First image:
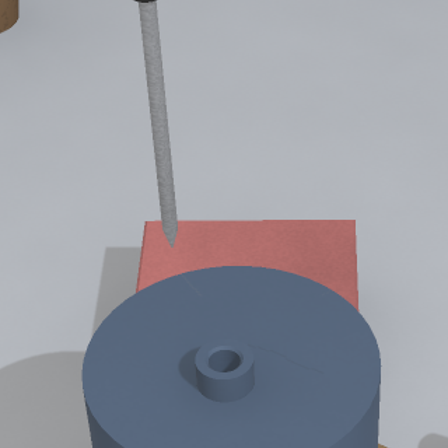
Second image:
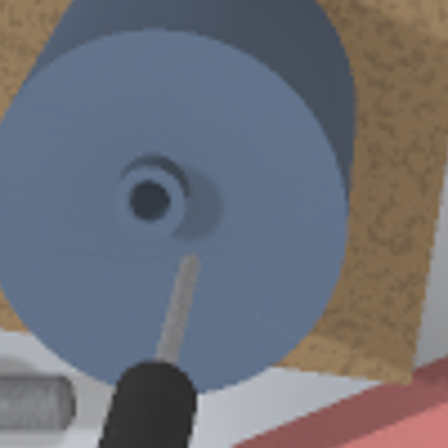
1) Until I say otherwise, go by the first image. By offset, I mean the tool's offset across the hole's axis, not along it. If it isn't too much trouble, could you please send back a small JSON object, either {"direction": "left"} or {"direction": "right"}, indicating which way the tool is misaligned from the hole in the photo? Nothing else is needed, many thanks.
{"direction": "left"}

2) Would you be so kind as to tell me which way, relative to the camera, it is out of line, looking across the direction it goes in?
Away from the camera
